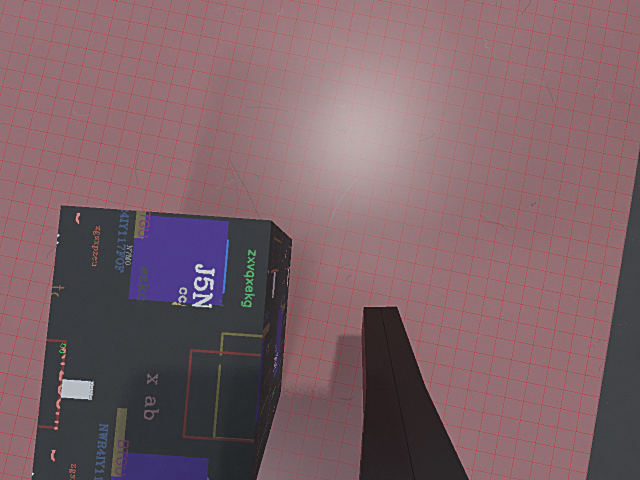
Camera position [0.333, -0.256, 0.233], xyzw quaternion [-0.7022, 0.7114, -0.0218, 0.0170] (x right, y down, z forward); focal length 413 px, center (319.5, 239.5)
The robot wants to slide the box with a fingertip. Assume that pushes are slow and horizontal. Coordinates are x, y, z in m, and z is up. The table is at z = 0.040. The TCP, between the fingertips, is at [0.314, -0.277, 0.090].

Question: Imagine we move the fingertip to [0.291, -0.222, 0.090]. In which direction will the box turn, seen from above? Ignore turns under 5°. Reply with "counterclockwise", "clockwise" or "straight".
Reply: clockwise

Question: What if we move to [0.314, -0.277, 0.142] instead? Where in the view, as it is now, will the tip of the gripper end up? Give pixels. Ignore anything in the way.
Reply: [413, 349]

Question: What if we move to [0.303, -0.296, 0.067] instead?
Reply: [417, 336]

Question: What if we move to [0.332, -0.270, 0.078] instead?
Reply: [354, 264]
